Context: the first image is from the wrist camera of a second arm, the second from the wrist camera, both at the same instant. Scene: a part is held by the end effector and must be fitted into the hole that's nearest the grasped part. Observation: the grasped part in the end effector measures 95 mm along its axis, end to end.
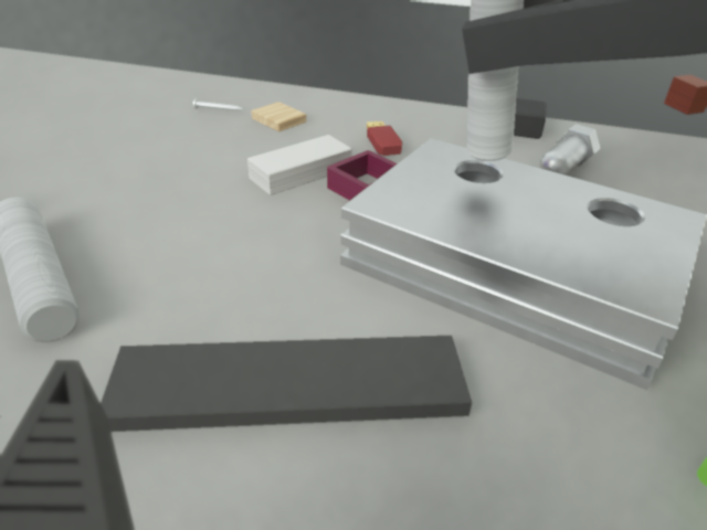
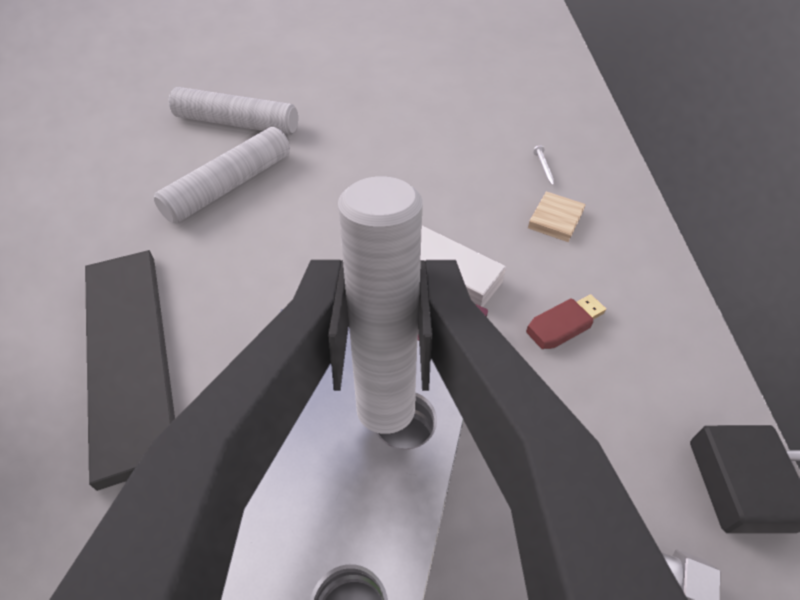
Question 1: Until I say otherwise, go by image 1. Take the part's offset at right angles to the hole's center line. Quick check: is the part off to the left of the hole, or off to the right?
It's off to the right.
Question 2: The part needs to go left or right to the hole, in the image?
Left
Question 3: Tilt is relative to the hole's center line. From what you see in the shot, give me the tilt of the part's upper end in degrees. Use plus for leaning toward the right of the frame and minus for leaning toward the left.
-7°
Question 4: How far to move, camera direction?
7.5 mm away from the camera.
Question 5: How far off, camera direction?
7.5 mm too close to the camera.
